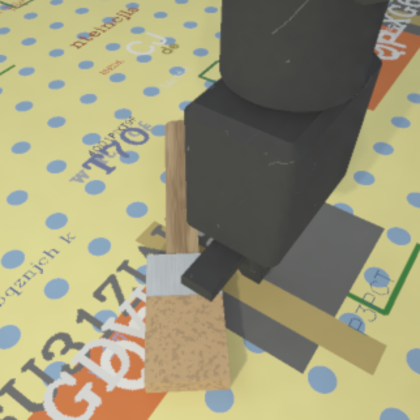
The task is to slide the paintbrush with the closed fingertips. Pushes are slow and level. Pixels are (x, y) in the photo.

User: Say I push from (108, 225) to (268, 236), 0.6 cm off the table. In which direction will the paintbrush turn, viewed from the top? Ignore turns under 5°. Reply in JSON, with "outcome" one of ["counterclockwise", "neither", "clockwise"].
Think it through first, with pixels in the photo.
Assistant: In the photo, it goes mostly right.
The center of mass is at (182, 251).
The push's line passes above the center of mass.
Pushing right, above the center of mass, turns it clockwise.
Answer: {"outcome": "clockwise"}
